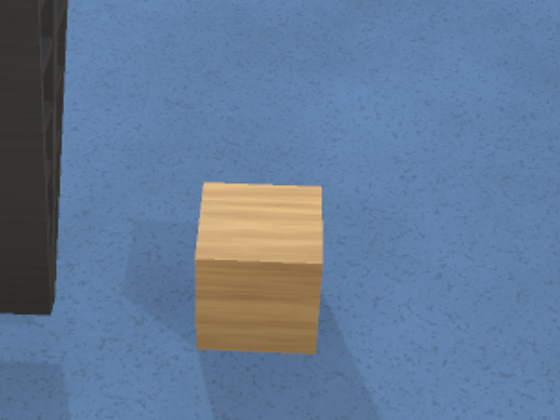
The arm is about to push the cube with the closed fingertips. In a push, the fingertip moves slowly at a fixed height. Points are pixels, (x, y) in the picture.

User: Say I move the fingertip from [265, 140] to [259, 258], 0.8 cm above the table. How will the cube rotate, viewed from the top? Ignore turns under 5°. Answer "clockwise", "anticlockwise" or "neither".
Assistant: neither
